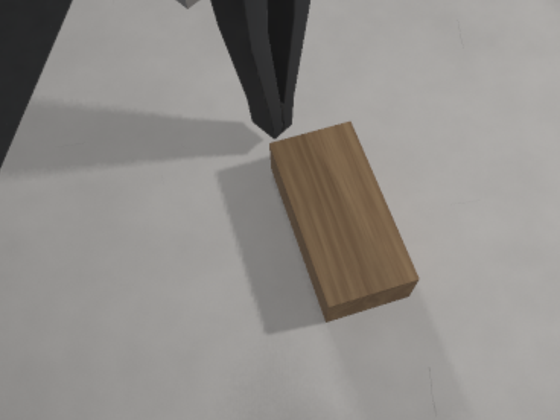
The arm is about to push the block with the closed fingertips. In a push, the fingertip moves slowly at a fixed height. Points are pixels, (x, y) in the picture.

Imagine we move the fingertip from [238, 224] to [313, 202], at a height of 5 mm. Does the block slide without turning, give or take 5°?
No
